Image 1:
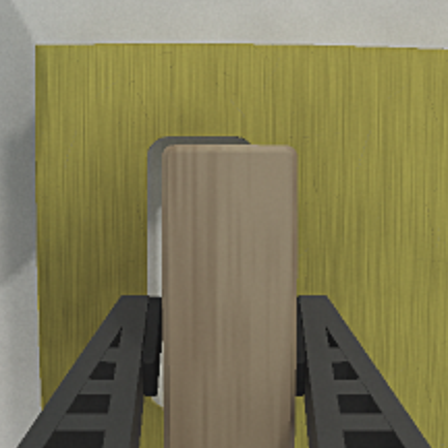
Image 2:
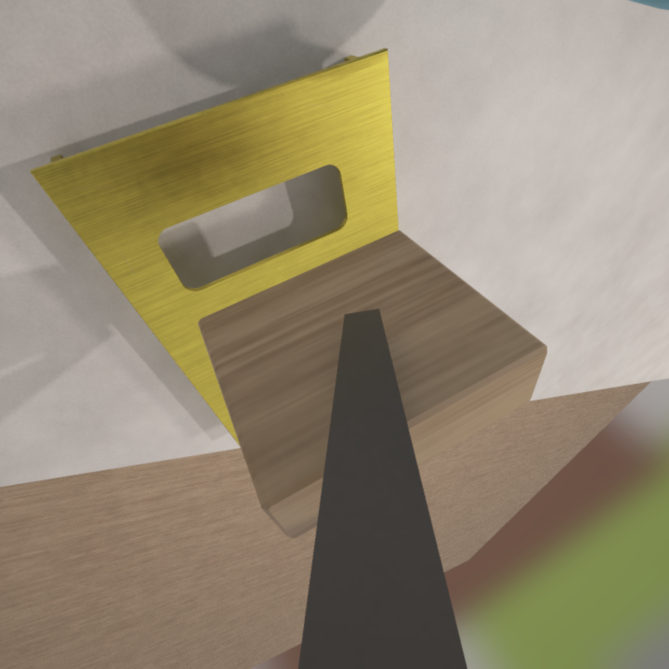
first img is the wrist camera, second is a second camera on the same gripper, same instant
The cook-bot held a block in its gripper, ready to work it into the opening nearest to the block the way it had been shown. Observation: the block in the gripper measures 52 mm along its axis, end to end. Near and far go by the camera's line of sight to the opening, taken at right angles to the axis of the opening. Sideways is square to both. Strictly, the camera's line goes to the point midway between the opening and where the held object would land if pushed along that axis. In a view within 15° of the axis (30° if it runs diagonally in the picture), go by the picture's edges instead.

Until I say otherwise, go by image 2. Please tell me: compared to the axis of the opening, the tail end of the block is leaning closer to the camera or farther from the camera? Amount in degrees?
0 degrees
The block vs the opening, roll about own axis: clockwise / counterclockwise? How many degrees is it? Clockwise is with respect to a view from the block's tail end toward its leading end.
0 degrees
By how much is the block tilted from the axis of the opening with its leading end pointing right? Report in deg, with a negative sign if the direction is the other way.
0
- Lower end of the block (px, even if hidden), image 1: [211, 301]
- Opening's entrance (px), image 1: [201, 275]
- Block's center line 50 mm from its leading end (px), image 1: [229, 351]
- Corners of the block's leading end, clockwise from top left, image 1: [166, 153], [256, 153], [254, 442], [168, 444]
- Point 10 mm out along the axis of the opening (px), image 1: [203, 280]
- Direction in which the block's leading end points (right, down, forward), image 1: [-0.06, -0.11, 0.99]
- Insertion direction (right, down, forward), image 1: [-0.06, -0.11, 0.99]
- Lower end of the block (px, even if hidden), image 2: [311, 297]
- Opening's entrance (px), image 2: [262, 229]
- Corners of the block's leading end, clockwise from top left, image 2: [199, 319], [397, 231], [400, 279], [226, 362]
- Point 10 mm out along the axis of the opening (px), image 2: [271, 242]
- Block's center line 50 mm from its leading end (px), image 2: [413, 437]
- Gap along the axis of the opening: 44.0 mm
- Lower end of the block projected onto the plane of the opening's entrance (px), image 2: [261, 229]
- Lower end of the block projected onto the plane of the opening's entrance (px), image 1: [201, 275]
